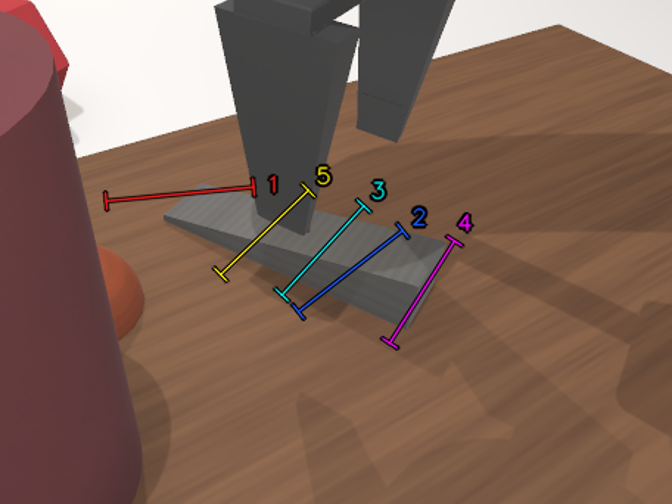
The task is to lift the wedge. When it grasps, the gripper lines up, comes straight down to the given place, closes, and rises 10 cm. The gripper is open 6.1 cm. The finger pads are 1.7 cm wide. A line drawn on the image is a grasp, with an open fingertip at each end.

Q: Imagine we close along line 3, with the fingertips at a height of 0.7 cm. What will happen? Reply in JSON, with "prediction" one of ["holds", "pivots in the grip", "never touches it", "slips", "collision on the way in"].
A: {"prediction": "holds"}
